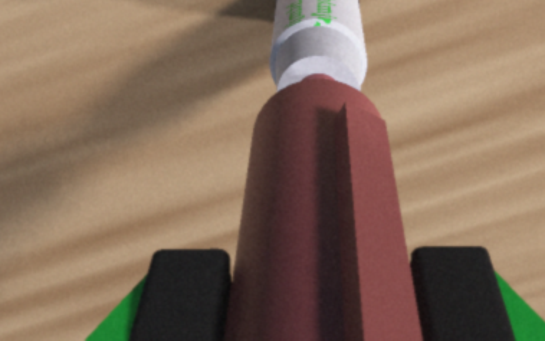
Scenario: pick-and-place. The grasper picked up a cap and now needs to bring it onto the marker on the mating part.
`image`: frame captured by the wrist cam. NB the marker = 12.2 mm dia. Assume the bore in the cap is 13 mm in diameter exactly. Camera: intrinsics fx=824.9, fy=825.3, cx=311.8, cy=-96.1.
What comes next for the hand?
It's lined up and straight, so guide it straight on.

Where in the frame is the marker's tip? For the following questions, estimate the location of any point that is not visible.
[318, 115]

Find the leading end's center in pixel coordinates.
[319, 138]

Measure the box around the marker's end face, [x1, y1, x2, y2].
[304, 102, 333, 128]

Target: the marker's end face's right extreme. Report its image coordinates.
[333, 115]

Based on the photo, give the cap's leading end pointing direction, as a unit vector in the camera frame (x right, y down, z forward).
[0.00, -0.25, 0.97]

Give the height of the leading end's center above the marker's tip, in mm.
5.5

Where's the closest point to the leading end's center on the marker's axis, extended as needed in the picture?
[319, 138]

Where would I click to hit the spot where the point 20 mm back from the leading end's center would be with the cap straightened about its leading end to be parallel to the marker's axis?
[320, 248]

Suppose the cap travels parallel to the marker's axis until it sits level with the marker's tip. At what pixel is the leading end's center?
[318, 115]
